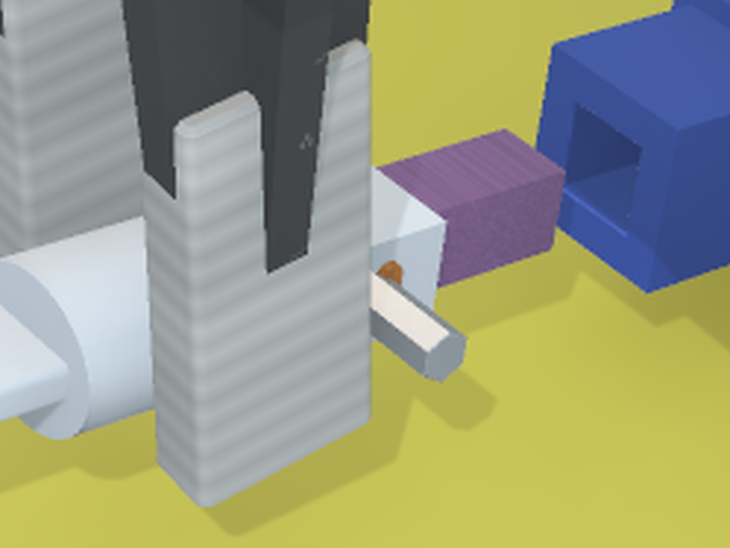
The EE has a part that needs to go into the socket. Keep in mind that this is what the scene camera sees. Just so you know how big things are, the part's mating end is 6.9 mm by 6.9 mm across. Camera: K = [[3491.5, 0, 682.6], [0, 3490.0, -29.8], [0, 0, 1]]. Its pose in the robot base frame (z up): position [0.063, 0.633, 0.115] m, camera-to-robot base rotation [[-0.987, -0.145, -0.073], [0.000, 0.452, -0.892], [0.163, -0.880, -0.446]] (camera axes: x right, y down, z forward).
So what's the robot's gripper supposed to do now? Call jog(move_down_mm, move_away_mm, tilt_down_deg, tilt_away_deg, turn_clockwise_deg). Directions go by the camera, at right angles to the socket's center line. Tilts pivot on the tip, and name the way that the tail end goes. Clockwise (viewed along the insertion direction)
jog(0.1, 0.1, 0, 0, 0)
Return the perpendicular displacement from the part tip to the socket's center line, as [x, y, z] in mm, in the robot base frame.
[0.0, 0.0, -0.2]
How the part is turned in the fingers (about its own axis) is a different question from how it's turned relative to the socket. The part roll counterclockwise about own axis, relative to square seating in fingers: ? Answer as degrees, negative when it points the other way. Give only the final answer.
+4
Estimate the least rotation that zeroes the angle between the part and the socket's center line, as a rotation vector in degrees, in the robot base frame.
[0, 0, 0]
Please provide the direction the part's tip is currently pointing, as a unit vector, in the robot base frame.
[-0.73, -0.68, 0.00]
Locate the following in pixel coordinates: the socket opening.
[599, 168]
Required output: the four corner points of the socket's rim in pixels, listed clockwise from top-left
[574, 102], [640, 148], [624, 233], [560, 187]
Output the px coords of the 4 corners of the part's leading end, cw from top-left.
[508, 127], [567, 170], [554, 249], [495, 205]
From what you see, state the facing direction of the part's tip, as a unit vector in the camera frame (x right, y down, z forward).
[0.73, -0.20, 0.66]
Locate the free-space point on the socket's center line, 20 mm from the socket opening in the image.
[394, 233]
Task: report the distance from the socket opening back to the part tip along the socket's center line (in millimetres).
6.9 mm
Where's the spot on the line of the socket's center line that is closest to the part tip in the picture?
[530, 189]
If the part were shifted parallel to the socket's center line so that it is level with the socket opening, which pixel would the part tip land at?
[599, 166]
